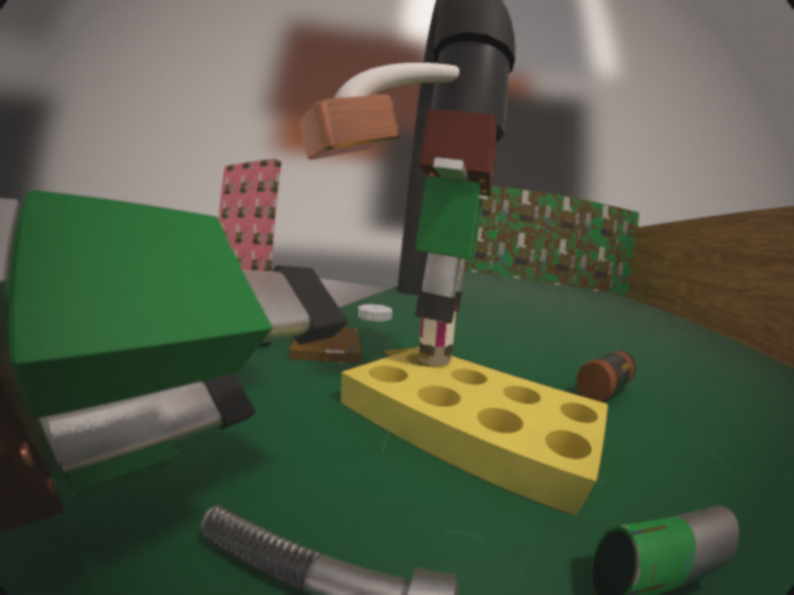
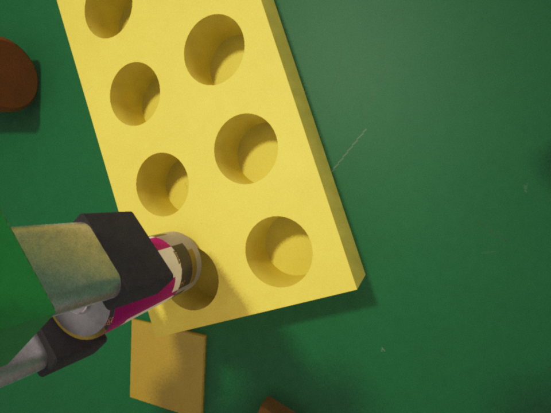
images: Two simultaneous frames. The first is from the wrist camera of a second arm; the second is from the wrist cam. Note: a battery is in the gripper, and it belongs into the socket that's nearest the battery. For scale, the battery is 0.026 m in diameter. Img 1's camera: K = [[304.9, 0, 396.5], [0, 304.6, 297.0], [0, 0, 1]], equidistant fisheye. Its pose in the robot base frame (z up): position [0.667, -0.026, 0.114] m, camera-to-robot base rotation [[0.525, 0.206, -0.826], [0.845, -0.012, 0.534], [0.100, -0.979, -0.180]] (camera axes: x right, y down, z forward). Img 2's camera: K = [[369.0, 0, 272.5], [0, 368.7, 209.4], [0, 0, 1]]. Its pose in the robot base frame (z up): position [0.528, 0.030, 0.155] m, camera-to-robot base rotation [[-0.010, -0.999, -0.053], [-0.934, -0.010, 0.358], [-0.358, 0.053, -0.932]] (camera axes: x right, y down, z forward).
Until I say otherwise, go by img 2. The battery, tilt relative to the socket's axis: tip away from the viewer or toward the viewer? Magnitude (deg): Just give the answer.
away, 2.2°
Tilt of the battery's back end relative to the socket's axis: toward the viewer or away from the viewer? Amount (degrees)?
toward, 2.2°
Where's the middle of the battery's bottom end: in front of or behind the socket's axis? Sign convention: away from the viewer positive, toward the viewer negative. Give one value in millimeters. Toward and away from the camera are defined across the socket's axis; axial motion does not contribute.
3
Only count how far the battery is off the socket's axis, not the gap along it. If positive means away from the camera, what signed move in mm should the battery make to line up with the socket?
-3 mm
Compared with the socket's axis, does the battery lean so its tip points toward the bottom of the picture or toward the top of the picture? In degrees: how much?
up, 2.2°
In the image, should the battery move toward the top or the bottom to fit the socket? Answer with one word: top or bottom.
bottom
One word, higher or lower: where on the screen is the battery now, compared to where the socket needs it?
higher
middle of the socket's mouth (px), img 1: (423, 359)
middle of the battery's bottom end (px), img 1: (434, 359)
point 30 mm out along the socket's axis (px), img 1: (427, 323)
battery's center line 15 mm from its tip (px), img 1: (436, 341)
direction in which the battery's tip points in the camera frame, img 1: [-0.05, 0.98, 0.19]
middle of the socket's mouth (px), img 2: (190, 278)
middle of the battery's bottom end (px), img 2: (174, 261)
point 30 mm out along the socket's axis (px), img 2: (140, 297)
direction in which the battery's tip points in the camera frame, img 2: [0.31, -0.08, 0.95]
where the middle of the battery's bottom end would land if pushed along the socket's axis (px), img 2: (177, 260)
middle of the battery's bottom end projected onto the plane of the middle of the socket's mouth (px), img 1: (434, 361)
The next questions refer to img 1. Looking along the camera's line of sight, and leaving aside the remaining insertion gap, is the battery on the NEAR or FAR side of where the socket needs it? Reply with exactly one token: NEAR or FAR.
NEAR
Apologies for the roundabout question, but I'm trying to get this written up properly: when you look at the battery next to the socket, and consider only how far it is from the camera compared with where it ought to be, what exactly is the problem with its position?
It's too close to the camera
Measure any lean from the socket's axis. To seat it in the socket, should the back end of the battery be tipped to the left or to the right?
right
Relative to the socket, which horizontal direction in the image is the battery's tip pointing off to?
Right
